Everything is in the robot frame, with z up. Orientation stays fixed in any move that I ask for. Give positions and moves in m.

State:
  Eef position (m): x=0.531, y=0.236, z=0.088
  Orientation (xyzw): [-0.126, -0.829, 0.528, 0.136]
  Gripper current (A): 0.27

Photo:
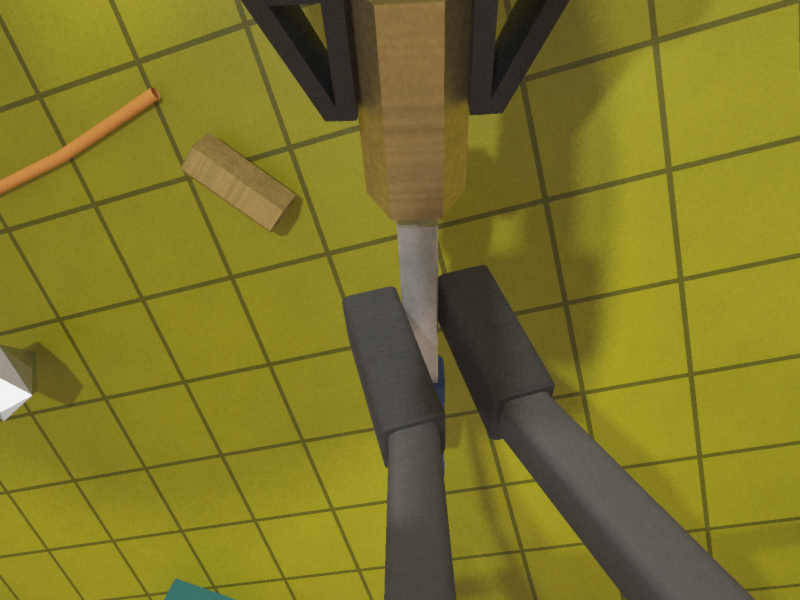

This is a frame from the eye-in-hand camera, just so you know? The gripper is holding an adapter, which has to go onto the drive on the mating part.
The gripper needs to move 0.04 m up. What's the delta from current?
x=0.000, y=0.000, z=0.040
